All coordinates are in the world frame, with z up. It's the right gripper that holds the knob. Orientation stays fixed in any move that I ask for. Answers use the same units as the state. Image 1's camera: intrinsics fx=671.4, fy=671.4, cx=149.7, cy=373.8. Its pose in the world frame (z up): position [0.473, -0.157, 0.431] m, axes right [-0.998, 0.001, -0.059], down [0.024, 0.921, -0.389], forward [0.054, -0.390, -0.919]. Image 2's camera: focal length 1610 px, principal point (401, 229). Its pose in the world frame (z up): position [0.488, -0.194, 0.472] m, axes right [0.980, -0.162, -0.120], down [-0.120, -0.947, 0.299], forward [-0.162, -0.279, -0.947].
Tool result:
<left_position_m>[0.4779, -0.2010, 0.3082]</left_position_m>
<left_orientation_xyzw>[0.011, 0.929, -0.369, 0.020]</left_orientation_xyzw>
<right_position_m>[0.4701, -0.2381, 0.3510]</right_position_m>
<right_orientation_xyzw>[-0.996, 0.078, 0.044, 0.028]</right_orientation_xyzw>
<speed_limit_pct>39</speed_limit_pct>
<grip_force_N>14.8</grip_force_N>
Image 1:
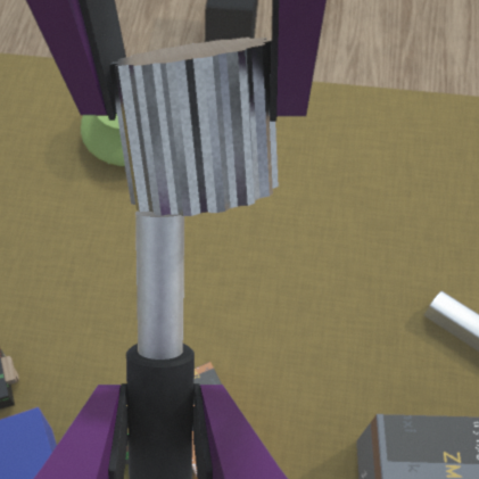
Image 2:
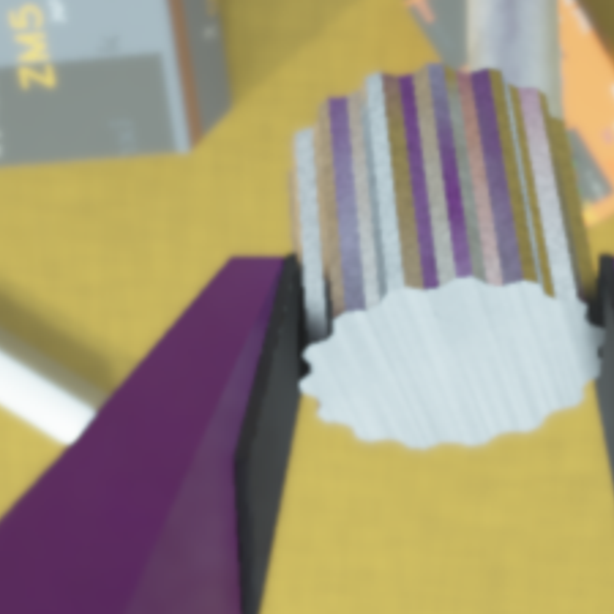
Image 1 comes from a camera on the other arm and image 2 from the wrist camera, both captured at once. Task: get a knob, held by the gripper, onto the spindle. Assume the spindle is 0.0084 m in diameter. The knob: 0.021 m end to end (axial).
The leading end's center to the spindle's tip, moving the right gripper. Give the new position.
[0.4774, -0.2382, 0.3459]
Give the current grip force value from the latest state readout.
14.8 N
